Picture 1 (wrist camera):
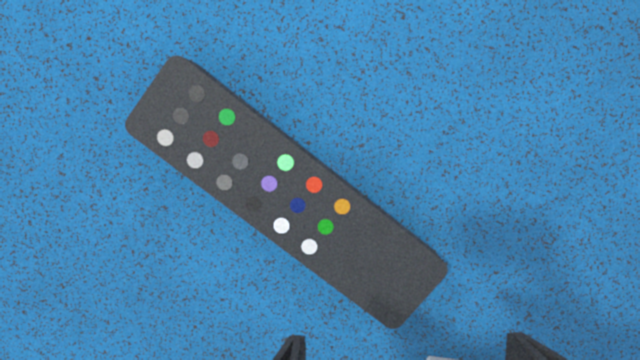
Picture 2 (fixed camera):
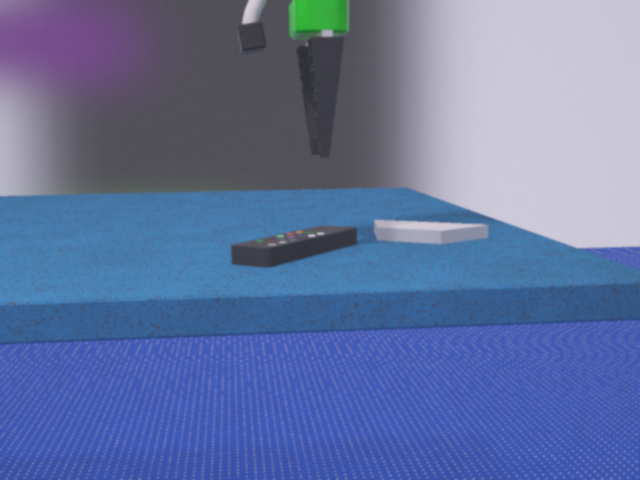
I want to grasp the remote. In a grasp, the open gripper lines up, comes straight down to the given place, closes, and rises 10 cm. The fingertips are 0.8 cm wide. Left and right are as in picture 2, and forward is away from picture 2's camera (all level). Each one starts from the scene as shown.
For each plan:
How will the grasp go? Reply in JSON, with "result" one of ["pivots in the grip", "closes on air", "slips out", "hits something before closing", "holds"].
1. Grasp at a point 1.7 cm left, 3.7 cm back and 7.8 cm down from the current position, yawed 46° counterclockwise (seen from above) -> {"result": "holds"}
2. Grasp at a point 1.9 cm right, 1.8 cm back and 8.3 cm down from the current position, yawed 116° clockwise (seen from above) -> {"result": "hits something before closing"}
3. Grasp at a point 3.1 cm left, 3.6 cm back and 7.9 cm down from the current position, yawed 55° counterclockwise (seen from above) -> {"result": "hits something before closing"}
